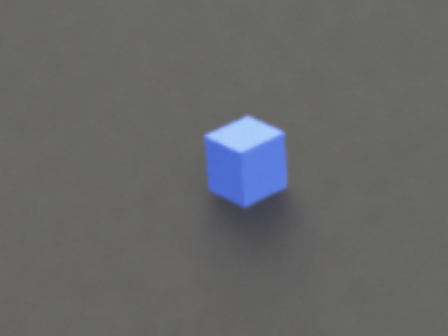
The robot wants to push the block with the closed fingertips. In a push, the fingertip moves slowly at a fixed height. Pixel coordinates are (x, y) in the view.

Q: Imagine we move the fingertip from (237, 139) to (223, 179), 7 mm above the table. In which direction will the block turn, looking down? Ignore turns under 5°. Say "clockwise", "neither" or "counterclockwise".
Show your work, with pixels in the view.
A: In the view, it goes mostly down.
The center of mass is at (246, 161). Projected to the push's height, it's at (247, 172).
The push's line passes left of the center of mass.
Pushing down, left of the center of mass, turns it counterclockwise.
Answer: counterclockwise
